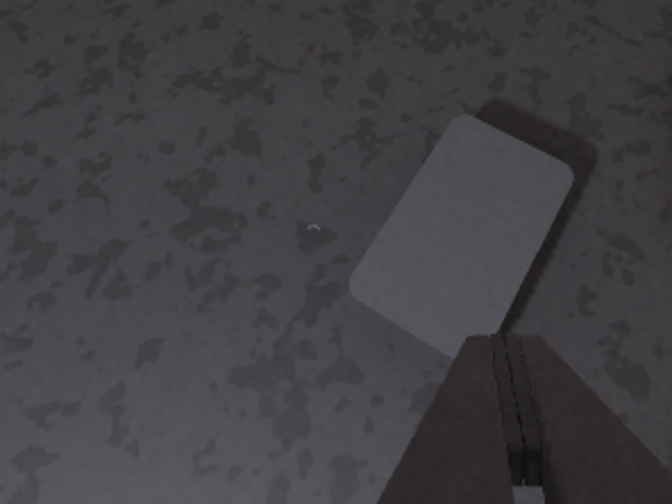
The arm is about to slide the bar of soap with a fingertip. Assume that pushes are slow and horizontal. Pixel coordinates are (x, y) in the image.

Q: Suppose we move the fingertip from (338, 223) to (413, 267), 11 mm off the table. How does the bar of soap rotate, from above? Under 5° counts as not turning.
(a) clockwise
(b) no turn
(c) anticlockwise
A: c
